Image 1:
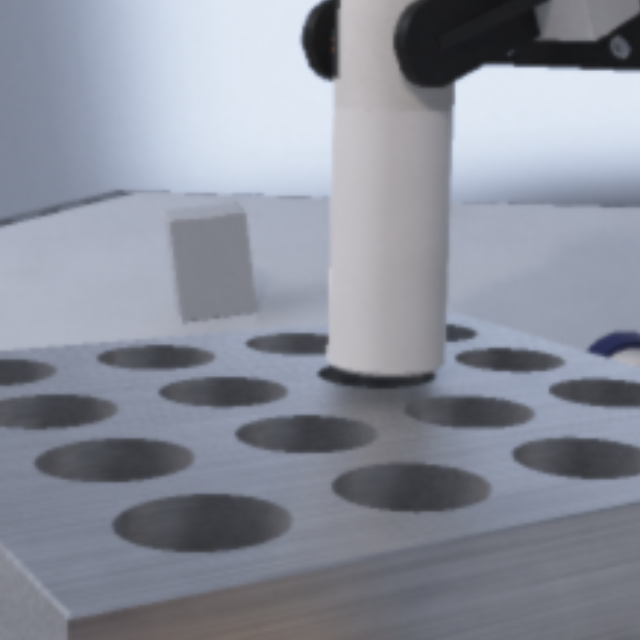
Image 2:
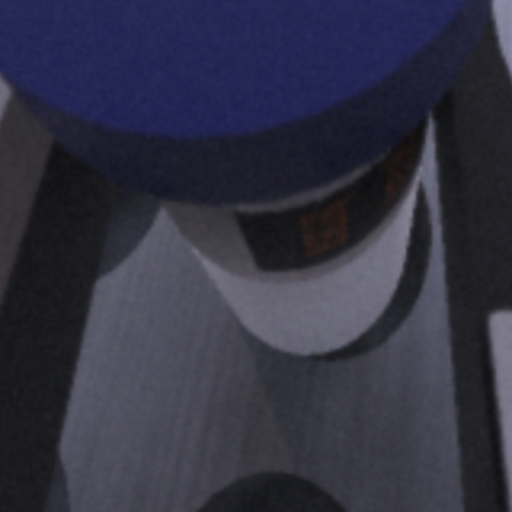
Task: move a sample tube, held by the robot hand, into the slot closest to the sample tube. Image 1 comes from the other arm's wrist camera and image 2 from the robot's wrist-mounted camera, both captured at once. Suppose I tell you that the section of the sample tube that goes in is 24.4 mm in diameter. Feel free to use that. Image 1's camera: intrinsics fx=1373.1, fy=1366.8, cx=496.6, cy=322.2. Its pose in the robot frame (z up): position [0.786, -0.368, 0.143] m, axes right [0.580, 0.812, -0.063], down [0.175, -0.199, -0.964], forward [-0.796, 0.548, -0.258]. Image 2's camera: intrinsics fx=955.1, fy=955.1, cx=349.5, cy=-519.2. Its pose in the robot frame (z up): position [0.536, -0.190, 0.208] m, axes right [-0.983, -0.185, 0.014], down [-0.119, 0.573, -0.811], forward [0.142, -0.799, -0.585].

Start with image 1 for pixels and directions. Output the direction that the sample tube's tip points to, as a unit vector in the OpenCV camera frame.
[-0.04, 0.98, 0.19]
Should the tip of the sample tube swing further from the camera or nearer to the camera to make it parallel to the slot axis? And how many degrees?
0°
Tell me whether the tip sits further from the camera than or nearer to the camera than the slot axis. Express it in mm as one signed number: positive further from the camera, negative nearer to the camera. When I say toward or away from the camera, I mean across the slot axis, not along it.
-2.0
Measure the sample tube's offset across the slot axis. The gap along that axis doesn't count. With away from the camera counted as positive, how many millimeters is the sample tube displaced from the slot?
-2.0 mm
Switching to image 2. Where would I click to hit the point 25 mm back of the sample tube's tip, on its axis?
(302, 178)
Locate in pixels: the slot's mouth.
(333, 228)
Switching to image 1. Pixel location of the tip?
(386, 365)
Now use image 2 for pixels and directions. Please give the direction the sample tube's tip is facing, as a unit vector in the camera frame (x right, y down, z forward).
[0.01, 0.73, 0.68]
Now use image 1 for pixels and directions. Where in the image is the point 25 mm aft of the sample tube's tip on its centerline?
(389, 246)
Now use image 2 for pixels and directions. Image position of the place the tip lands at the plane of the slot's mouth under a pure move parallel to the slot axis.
(311, 228)
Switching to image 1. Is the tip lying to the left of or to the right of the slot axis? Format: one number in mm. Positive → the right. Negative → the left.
1.9
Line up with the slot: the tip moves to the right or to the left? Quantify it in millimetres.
Left, 1.9 mm
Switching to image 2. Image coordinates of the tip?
(310, 224)
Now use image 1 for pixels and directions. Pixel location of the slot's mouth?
(377, 374)
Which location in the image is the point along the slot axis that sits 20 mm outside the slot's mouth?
(379, 280)
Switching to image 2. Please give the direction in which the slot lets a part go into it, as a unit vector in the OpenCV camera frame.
[0.01, 0.73, 0.68]
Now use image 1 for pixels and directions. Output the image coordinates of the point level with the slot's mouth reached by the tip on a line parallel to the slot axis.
(386, 376)
